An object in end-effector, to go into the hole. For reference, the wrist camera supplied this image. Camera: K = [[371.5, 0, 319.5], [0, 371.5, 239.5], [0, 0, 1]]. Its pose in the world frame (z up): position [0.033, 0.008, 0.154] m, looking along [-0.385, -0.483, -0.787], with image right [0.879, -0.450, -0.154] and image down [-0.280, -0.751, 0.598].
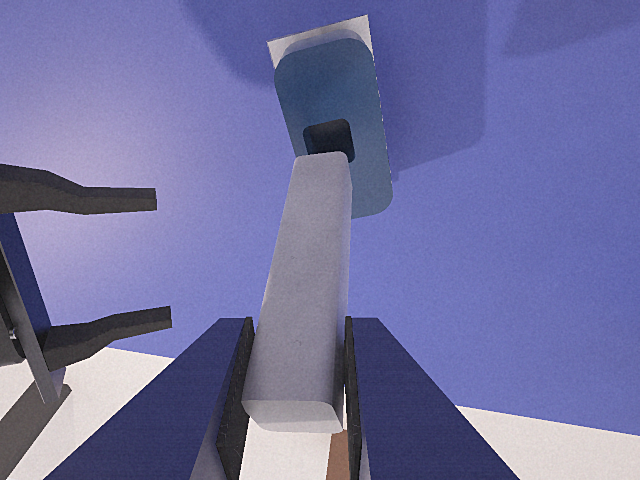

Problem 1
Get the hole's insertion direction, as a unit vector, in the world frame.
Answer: [-0.15, 0.04, -0.99]

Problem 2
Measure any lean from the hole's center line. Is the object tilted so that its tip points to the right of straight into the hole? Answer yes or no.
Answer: yes

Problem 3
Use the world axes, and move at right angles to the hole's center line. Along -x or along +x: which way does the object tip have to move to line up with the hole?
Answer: +x

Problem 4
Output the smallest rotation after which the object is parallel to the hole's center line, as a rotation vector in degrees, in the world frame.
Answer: [-8, 9, 2]

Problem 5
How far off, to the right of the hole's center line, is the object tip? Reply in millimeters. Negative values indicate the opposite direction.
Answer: -2.7

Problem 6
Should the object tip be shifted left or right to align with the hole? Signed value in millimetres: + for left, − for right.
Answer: -2.7

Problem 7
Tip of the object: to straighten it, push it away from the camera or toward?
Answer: Away

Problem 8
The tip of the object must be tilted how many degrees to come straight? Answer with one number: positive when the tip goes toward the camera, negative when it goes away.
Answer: -11.3°

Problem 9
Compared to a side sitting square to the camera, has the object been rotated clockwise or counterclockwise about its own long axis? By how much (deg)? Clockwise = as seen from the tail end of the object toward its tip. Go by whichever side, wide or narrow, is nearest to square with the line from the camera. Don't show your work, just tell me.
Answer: 16.7° counterclockwise

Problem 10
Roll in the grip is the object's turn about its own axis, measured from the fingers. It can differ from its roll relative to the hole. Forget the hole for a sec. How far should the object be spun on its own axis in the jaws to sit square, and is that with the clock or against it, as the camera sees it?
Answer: 10.3 degrees with the clock

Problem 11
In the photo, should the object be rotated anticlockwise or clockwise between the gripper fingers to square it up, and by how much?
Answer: It should be rotated 10.3° clockwise between the fingers.

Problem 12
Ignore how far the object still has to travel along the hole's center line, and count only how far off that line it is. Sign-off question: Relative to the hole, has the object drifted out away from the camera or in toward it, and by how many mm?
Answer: Out away from the camera, 2.4 mm

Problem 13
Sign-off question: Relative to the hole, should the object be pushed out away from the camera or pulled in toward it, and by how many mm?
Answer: In toward the camera, 2.4 mm

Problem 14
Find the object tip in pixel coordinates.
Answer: (323, 175)

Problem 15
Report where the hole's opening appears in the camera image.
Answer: (329, 145)

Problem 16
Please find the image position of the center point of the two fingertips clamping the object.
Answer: (300, 339)

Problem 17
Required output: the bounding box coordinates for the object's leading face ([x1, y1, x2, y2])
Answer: [292, 150, 353, 198]

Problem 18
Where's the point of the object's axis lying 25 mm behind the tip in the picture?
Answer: (318, 219)

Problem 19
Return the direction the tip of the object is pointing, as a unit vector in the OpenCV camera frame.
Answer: [0.08, -0.72, 0.68]

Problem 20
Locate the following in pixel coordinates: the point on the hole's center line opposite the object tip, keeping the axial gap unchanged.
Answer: (330, 170)

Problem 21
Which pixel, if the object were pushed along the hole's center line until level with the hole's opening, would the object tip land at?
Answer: (323, 150)

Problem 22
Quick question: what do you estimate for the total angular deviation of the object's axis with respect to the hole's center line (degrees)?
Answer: 12.3
